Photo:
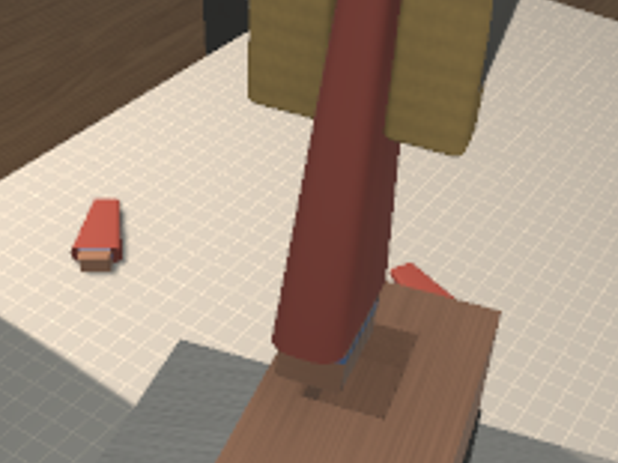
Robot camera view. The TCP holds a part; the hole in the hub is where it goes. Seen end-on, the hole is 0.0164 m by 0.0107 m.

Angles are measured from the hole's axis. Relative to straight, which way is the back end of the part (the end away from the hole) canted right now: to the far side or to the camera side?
Far side
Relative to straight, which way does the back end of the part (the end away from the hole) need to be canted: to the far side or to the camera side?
Camera side
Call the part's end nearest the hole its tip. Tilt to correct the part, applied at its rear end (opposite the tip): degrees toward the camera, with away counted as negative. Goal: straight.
7.6°
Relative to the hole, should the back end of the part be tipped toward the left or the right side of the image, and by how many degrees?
Toward the left side, 4.1 degrees
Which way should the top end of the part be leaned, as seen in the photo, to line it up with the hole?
Left
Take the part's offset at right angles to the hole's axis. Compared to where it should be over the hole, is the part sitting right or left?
left
